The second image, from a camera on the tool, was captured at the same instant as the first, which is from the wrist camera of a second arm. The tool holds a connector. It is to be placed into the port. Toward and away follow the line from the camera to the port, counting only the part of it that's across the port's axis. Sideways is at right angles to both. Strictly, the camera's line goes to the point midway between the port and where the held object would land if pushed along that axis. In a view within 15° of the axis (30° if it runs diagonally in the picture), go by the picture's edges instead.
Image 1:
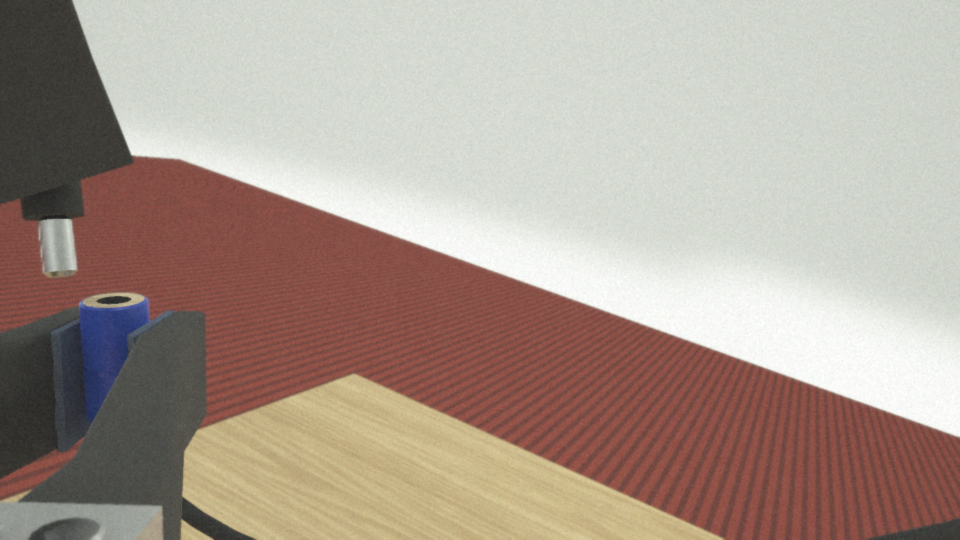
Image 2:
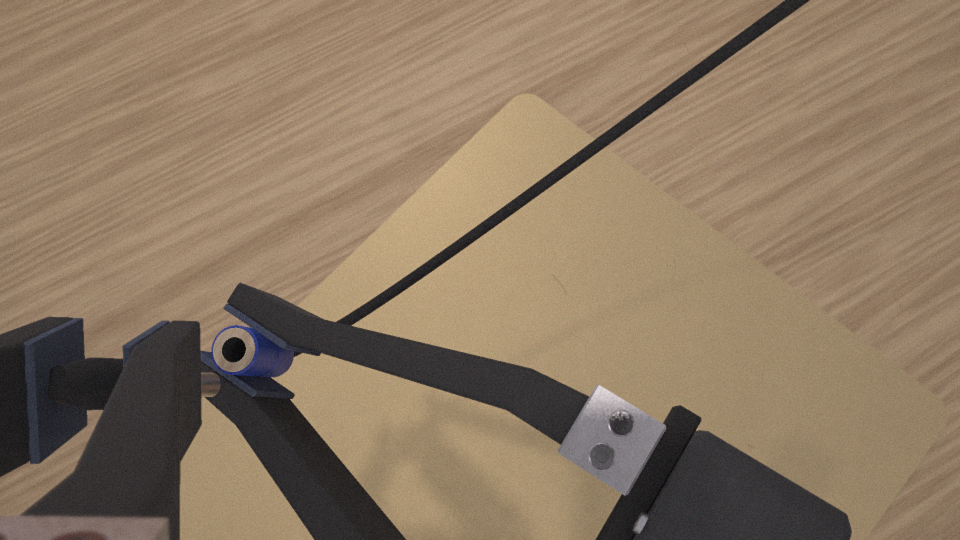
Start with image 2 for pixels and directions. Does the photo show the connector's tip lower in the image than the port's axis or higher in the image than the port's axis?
Lower
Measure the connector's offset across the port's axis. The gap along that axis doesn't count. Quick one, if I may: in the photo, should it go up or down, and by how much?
Up, 8 mm
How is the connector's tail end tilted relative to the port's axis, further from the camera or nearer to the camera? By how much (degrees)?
17° further
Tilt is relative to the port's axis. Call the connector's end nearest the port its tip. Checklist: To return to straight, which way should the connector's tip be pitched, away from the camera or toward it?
The tip should be pitched 17° away from the camera.
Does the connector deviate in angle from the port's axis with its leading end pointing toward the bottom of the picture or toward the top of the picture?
Up
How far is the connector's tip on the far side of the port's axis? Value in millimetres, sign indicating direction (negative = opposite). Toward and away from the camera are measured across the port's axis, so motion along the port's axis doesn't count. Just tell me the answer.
+1
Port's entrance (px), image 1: (114, 300)
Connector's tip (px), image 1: (60, 276)
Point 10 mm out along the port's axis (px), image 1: (111, 248)
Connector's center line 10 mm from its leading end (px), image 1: (54, 222)
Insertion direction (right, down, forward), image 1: [-0.05, 0.97, 0.22]
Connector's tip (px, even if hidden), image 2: (213, 384)
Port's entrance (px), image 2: (233, 349)
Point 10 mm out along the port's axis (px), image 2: (213, 346)
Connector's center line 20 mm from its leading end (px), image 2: (141, 384)
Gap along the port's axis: 5 mm
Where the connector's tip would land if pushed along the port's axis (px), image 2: (223, 385)
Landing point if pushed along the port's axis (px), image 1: (62, 302)
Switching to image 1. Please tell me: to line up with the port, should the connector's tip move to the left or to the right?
Right
